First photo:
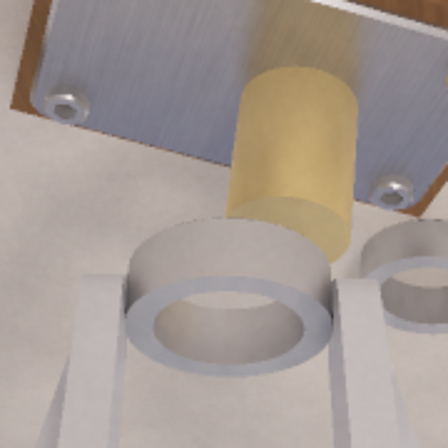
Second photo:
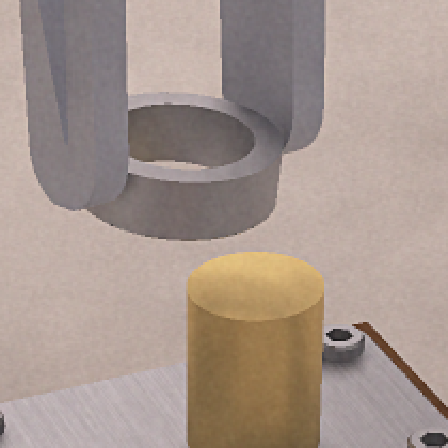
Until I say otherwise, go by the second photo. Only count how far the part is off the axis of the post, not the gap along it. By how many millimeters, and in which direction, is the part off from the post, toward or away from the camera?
2.0 mm away from the camera

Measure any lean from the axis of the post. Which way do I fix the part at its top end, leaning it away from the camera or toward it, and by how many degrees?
Toward the camera, 1.5°

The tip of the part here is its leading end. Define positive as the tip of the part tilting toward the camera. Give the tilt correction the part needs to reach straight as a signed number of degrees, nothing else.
-1.5

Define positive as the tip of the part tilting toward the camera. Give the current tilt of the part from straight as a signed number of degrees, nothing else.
1.5

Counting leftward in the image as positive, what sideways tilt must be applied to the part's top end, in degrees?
5.5°

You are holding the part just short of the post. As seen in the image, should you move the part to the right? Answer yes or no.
Yes

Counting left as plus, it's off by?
9.7 mm
